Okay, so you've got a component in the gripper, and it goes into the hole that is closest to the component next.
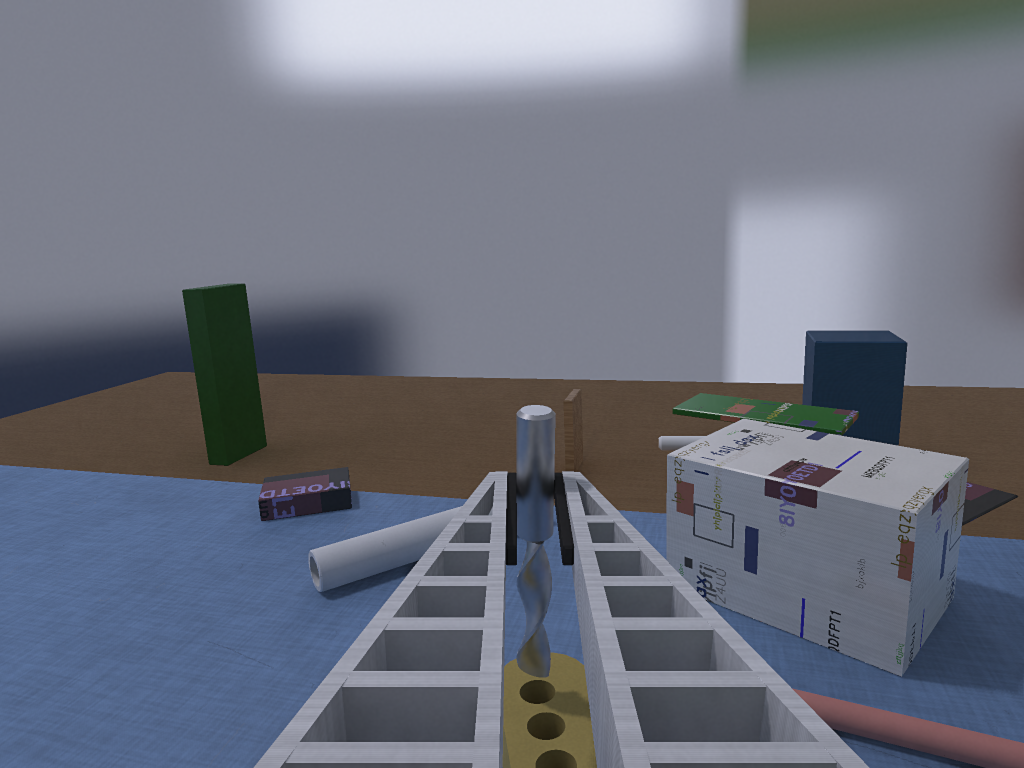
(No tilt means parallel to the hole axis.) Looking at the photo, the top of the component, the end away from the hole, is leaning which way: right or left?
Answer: right
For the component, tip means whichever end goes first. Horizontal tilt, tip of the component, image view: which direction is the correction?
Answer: Right
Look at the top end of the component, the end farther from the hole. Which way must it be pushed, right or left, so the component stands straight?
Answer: Left
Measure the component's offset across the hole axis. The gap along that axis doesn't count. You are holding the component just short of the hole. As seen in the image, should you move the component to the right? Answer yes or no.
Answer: Yes
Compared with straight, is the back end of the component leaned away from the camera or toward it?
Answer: Toward the camera
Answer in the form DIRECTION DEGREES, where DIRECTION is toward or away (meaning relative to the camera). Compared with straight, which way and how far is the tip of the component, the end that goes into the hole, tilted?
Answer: away 4
